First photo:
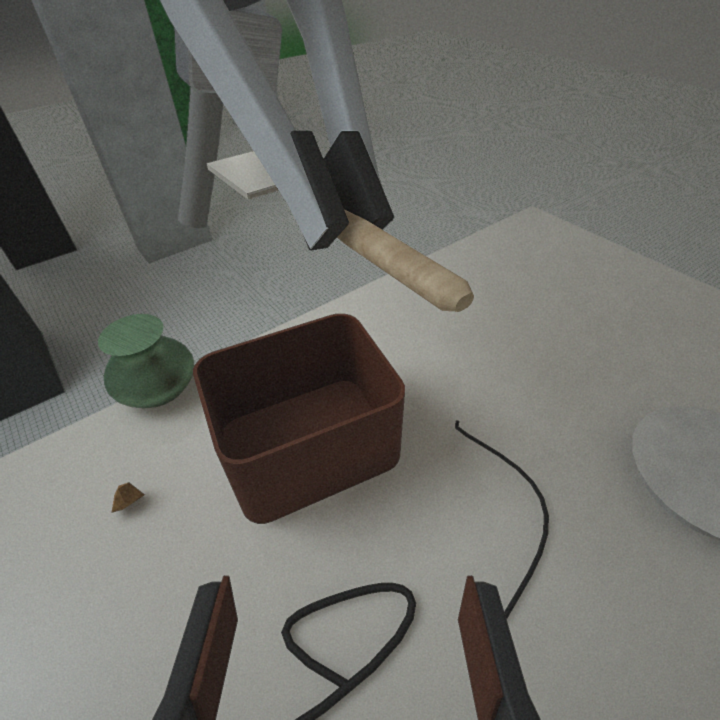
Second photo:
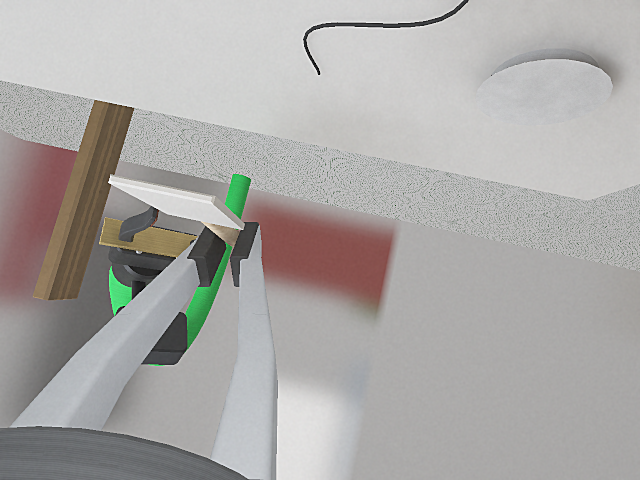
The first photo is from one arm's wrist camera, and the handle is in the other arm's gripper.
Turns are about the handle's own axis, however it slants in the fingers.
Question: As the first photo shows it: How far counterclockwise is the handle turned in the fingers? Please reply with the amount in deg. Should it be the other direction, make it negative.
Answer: 12
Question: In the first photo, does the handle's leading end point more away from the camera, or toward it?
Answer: Toward
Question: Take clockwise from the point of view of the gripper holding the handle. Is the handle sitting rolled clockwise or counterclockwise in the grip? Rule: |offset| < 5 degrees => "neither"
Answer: Clockwise
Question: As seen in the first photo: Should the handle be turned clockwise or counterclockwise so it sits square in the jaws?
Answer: Clockwise
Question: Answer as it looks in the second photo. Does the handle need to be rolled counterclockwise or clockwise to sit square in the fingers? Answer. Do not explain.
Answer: Counterclockwise
